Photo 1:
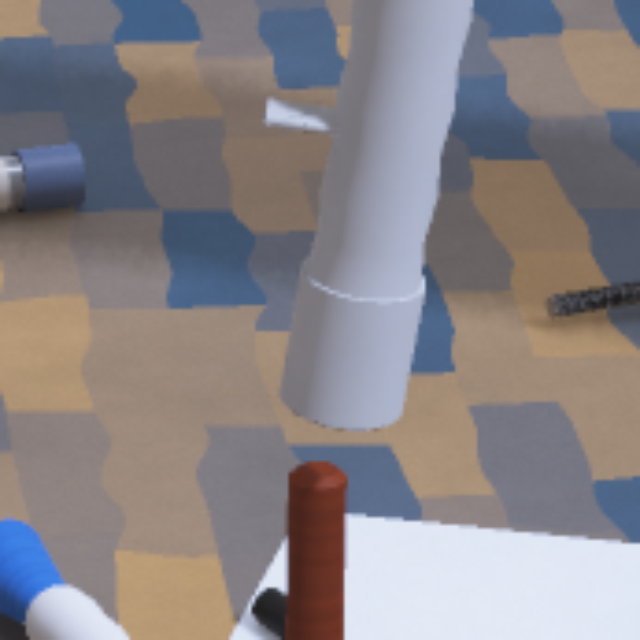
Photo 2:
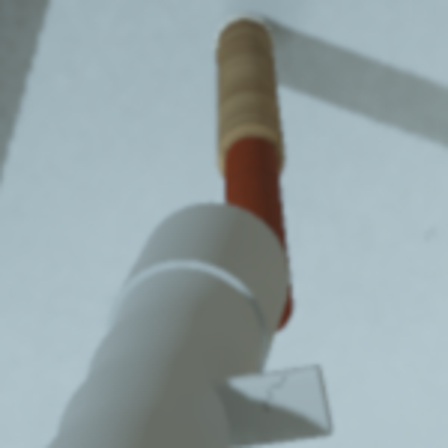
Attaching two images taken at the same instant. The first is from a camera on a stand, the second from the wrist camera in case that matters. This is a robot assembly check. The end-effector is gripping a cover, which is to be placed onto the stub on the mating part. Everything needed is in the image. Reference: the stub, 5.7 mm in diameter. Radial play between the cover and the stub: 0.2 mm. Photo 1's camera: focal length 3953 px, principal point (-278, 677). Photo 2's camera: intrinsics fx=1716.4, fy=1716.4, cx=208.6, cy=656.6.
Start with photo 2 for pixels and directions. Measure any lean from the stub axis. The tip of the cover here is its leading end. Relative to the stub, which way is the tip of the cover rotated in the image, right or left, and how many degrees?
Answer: Right, 9 degrees
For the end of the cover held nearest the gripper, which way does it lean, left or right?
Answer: left
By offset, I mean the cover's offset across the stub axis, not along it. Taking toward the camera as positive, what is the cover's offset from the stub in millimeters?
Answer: 6.9 mm
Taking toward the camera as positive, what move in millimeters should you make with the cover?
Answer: -6.9 mm
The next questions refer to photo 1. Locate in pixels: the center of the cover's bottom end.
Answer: (340, 404)
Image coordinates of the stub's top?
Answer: (317, 469)
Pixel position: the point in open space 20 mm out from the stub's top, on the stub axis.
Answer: (321, 276)
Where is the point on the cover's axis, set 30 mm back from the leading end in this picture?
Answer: (394, 107)
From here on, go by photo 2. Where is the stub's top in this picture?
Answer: (260, 309)
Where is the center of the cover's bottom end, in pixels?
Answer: (214, 275)
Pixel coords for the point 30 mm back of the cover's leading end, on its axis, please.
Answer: (144, 440)
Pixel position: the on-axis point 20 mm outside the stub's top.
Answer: (266, 409)
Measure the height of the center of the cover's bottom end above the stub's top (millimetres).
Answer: 10.0 mm
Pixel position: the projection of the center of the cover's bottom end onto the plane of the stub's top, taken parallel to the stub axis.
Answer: (214, 232)
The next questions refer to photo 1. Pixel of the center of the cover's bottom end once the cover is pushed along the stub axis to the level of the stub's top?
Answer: (338, 501)
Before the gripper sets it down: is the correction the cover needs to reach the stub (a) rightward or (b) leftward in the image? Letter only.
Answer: b
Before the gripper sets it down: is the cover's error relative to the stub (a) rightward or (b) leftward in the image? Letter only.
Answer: a
